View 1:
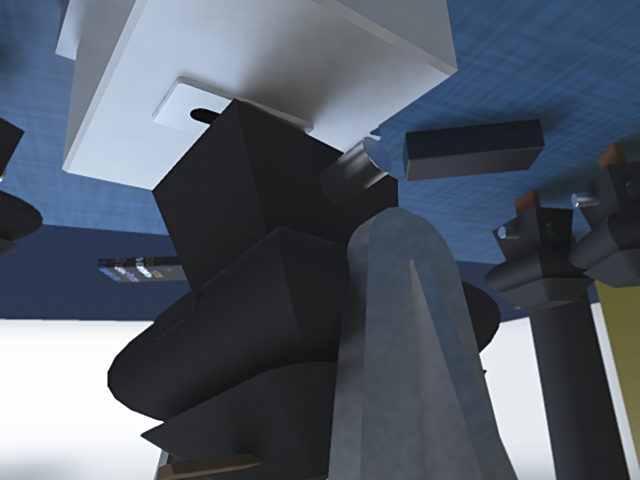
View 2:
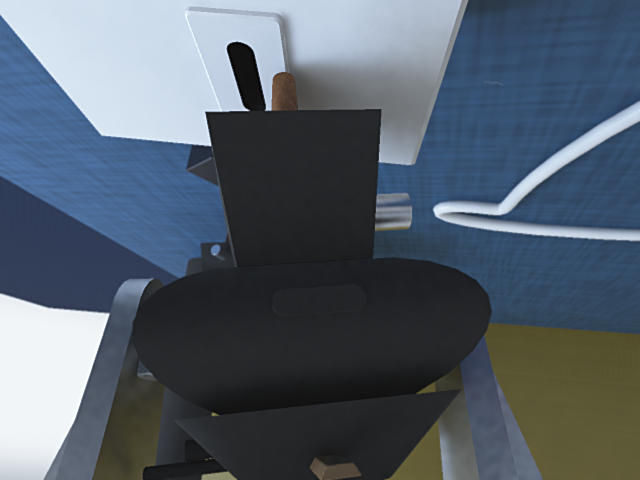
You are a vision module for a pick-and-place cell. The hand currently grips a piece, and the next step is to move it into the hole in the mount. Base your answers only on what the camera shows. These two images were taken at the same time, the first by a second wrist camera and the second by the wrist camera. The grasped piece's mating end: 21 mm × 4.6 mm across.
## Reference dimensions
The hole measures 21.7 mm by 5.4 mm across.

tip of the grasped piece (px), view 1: (270, 122)
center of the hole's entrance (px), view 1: (235, 125)
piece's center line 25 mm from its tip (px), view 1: (288, 213)
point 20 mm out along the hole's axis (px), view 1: (235, 205)
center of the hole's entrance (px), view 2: (248, 80)
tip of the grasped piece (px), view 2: (281, 103)
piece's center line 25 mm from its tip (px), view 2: (291, 208)
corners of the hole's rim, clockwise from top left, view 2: (223, 41), (252, 43), (267, 113), (244, 110)
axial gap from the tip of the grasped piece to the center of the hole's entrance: 0.8 mm
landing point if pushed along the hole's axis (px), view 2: (282, 100)
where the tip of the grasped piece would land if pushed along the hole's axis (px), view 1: (270, 119)
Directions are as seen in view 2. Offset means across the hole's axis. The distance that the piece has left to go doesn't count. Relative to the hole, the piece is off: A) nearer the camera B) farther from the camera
B
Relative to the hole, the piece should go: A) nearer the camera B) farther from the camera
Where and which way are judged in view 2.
A
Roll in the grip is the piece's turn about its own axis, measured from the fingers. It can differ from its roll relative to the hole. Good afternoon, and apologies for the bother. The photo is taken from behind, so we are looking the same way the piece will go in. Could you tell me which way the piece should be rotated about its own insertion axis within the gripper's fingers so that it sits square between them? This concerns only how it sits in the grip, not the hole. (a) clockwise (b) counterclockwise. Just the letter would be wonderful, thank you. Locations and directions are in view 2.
b
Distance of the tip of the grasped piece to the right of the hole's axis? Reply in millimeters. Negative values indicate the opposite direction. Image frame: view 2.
7.8
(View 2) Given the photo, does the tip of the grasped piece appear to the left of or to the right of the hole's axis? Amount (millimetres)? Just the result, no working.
7.8 mm right
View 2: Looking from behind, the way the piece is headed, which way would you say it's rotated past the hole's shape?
Clockwise.
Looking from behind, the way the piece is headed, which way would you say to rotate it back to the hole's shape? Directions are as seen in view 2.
Counterclockwise.
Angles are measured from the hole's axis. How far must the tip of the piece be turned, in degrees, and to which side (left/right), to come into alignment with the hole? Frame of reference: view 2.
13 degrees, right
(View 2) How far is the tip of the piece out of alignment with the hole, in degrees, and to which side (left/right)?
13 degrees, left
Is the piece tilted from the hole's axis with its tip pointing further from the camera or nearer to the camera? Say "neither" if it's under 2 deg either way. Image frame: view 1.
further
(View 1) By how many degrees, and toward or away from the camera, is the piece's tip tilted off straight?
11 degrees, away from the camera.
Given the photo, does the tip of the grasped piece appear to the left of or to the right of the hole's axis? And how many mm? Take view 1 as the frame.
8.0 mm right
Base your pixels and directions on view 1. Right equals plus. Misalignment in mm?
8.0 mm
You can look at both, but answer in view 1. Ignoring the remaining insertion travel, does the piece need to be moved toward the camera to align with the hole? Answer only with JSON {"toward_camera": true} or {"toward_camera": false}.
{"toward_camera": false}
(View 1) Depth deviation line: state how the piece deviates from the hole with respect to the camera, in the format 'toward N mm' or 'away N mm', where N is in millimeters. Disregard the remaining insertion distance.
toward 3.1 mm
